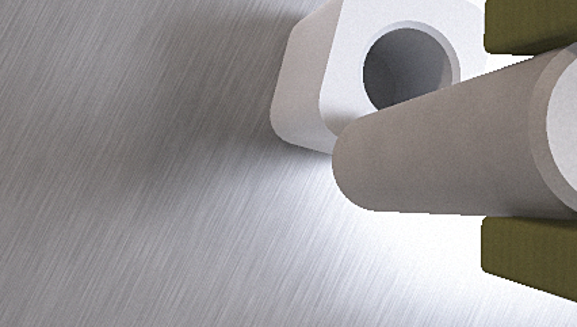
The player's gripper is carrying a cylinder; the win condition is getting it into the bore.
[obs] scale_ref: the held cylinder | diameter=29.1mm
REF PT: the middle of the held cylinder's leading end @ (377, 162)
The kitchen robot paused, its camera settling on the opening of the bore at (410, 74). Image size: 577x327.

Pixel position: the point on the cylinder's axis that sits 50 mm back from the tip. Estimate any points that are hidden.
(442, 153)

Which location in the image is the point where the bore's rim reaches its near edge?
(364, 79)

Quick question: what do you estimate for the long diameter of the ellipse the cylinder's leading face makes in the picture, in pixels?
84 px

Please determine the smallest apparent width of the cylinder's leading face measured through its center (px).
79 px

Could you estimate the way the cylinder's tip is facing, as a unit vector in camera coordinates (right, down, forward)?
[-0.22, 0.06, 0.97]

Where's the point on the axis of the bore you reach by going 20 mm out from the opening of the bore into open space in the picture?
(435, 68)

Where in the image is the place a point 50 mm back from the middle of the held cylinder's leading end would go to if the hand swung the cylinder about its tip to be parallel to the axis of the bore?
(443, 165)

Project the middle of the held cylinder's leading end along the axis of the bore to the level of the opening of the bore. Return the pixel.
(371, 162)

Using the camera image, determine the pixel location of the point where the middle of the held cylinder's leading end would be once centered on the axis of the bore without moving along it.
(416, 73)

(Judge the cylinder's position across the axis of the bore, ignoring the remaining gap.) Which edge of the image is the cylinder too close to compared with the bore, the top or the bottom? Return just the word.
bottom

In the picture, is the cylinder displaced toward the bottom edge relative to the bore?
Yes

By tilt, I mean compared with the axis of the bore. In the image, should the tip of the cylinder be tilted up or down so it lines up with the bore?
up

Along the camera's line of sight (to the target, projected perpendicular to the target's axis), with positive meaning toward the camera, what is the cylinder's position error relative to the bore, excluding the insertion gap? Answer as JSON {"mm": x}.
{"mm": 15.9}

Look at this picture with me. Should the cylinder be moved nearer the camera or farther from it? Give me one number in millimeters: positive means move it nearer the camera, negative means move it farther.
-15.9 mm
